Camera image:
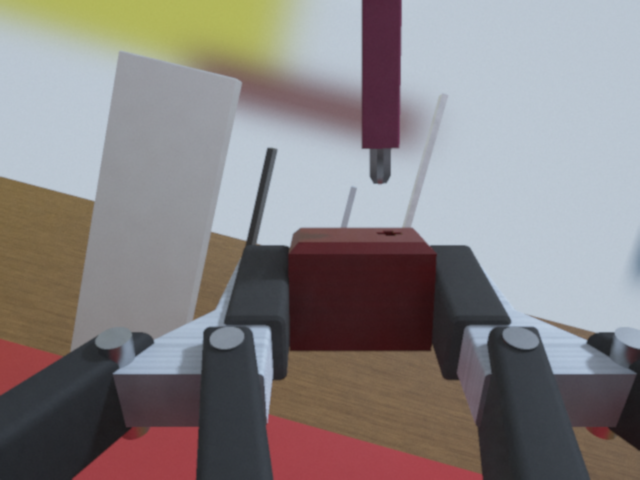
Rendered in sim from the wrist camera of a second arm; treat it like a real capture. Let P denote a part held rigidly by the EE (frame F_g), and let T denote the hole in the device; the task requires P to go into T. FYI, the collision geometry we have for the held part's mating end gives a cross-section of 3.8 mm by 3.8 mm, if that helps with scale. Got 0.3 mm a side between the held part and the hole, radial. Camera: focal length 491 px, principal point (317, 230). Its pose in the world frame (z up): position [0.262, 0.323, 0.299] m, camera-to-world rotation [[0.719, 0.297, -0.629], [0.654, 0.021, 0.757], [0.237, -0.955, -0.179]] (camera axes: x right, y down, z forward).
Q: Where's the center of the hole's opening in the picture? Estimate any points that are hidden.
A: (389, 233)
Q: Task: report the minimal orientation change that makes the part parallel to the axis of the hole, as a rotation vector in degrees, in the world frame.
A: [-1, 1, 0]
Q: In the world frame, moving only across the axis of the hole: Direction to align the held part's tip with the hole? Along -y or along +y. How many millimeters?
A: +y, 1.2 mm
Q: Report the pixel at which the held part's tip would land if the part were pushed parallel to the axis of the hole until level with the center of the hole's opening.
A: (378, 233)
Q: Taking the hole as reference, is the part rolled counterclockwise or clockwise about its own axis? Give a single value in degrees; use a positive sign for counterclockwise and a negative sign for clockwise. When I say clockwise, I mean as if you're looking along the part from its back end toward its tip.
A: -6
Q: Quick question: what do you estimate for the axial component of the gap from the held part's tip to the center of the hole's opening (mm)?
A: 9.0 mm
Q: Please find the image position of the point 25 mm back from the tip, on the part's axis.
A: (381, 32)
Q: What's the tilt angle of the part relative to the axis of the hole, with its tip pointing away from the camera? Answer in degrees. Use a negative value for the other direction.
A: 0
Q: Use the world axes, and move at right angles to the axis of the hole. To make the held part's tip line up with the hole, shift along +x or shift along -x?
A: +x
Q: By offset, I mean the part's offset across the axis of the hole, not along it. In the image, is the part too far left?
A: Yes
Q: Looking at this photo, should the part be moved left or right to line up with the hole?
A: It should be moved right.
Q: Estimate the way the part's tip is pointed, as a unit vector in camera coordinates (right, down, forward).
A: [0.02, 0.98, 0.22]
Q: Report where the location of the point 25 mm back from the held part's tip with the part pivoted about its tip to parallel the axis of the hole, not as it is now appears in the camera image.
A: (384, 32)
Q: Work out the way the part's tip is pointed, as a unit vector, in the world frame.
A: [0.17, 0.20, -0.97]
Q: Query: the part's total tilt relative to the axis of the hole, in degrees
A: 1 degree
